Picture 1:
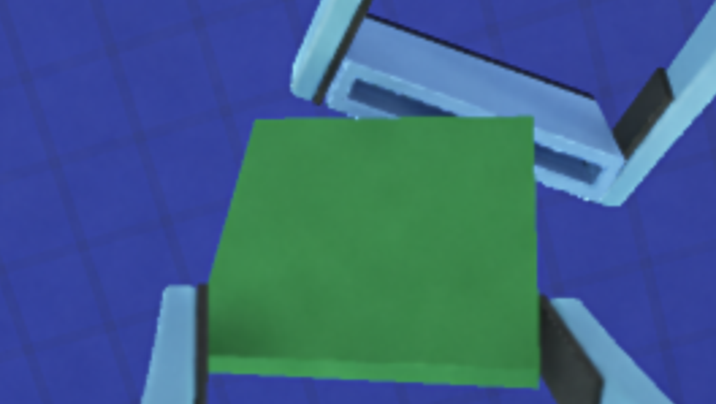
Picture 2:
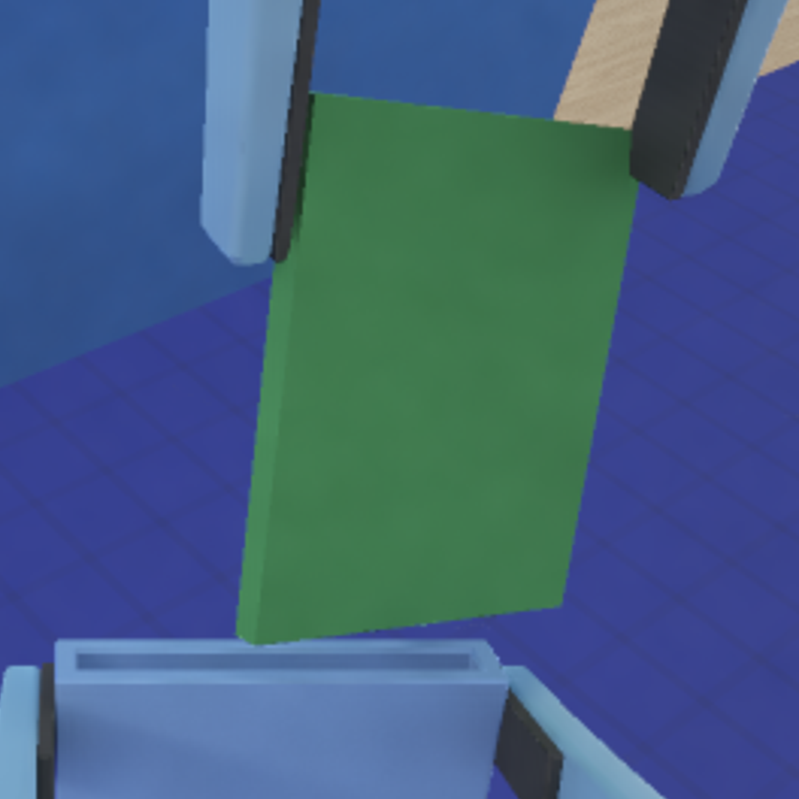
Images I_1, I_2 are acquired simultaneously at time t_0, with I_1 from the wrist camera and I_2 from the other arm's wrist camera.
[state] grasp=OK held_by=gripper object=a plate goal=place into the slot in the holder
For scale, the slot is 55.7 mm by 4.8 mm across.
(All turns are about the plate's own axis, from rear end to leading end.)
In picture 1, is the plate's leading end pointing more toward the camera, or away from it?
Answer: away
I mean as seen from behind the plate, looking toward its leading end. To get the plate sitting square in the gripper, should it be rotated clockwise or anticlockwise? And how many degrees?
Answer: 11° clockwise
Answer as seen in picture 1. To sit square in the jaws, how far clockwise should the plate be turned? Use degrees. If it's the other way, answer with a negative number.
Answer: 11
